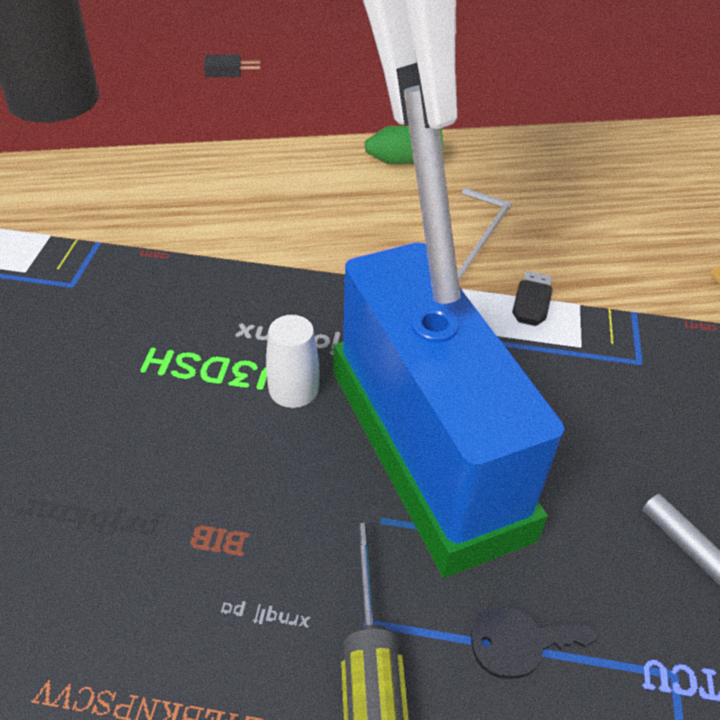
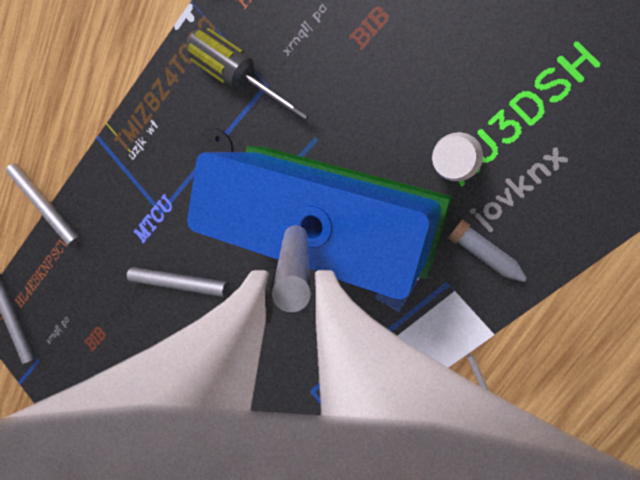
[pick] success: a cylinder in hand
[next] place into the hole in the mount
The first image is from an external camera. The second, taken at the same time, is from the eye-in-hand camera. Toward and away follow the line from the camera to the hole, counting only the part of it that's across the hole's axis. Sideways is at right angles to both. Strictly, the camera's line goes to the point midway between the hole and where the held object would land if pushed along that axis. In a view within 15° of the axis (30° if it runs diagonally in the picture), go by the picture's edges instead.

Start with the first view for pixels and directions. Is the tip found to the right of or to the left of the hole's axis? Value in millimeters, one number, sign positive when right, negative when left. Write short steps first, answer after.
Tip at (447, 297), hole at (435, 321)
Gap along the axis ≈ 12.8 mm
Pushed straight in, it lands at (443, 321)
Its miss has a component of 8.0 px right
Scale that way ≈ 2.61 px/mm
Offset = 8.0 / 2.61 = 3.1 mm
Answer: 3.1

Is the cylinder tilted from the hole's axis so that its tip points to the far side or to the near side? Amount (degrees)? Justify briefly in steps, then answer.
If it were straight, the cylinder would be seen about 48° from end-on
It's seen about 65° from end-on
Its tail end leans 65 - 48 = 17° to the far side, so its tip points to the near side
Answer: 17 degrees to the near side

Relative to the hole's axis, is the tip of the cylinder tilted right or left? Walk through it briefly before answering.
Tip at (447, 297)
50 mm back along its center line: (429, 165)
If it were straight, that would be at (464, 184)
The difference has a component of 37.7 px left
At about 3.0 px/mm, that's 37.7 / 3.0 = 12.6 mm
Its tail end leans asin(12.6 / 50) = 15° that way, so its tip points right
Answer: Right
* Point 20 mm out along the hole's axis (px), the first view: (440, 282)
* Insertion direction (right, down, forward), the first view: [-0.03, 0.68, 0.73]
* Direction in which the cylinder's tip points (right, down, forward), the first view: [0.17, 0.86, 0.48]
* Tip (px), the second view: (295, 237)
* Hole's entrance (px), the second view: (311, 227)
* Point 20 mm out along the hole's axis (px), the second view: (293, 234)
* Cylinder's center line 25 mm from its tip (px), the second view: (294, 250)
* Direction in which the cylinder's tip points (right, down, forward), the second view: [-0.03, -0.20, 0.98]
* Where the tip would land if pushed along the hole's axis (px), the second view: (306, 232)
